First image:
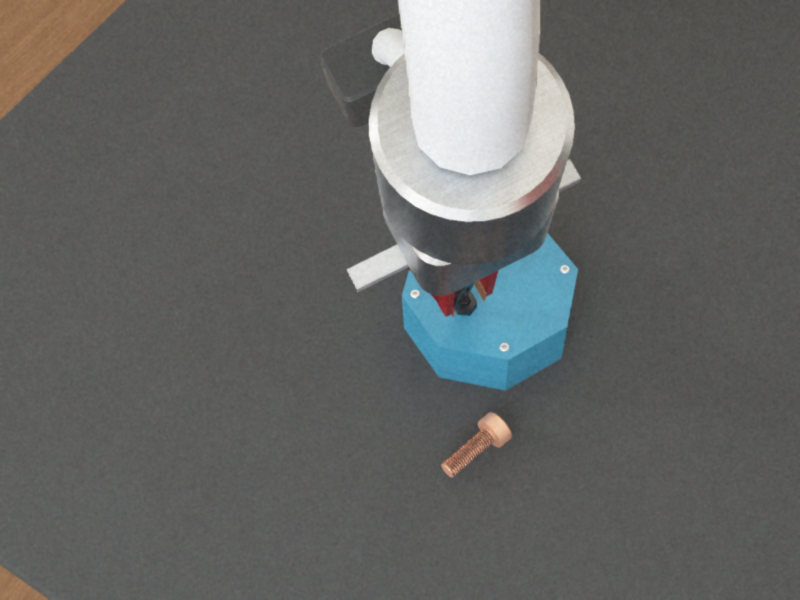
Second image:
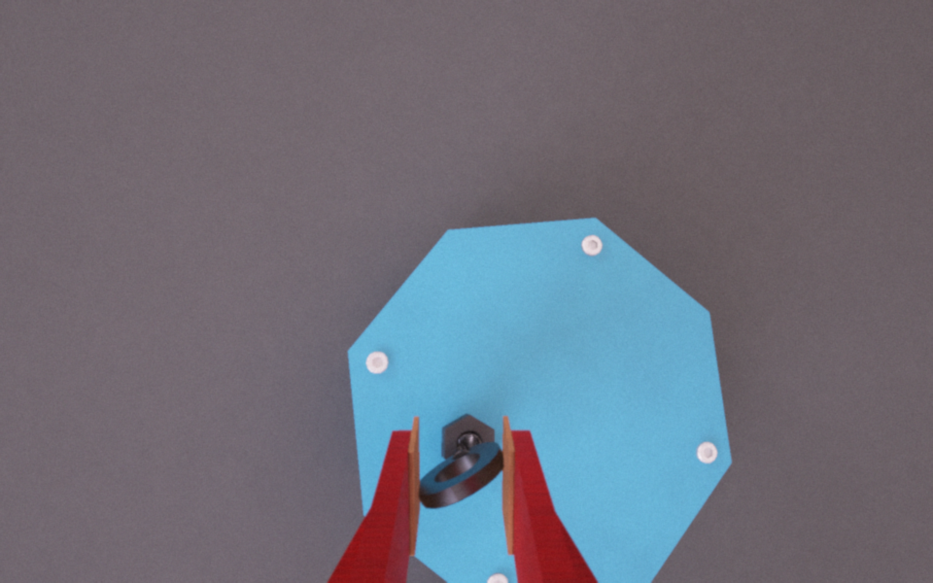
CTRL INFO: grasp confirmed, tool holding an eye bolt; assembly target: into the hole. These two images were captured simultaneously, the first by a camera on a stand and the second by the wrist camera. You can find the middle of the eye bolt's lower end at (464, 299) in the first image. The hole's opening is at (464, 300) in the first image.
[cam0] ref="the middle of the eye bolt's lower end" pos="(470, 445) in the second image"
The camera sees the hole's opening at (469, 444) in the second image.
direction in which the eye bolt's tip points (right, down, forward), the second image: [0.12, -0.15, 0.98]
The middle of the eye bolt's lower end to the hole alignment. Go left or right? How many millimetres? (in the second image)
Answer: 0 mm
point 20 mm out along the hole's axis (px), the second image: (484, 452)
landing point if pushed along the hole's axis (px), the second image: (469, 444)
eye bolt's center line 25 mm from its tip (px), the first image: (460, 291)
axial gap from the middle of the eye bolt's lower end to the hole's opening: 1 mm
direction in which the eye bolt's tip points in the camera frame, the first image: [0.16, 0.19, 0.97]
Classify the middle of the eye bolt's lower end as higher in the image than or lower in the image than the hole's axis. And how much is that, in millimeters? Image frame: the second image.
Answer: 0 mm
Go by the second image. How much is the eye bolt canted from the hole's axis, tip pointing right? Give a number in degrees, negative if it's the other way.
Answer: 15
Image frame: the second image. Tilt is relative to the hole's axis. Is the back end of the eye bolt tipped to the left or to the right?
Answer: left
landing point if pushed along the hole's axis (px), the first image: (464, 300)
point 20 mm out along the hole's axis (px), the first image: (465, 281)
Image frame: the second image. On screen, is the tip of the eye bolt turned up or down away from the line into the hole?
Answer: up
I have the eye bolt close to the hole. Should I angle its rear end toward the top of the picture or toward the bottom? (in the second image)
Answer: Top
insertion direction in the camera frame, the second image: [-0.15, 0.12, 0.98]
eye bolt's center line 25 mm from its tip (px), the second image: (456, 488)
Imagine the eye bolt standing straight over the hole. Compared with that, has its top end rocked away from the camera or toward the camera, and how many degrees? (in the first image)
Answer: Toward the camera, 21 degrees.
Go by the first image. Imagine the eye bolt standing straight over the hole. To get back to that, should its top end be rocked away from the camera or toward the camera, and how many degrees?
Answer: Away from the camera, 21 degrees.
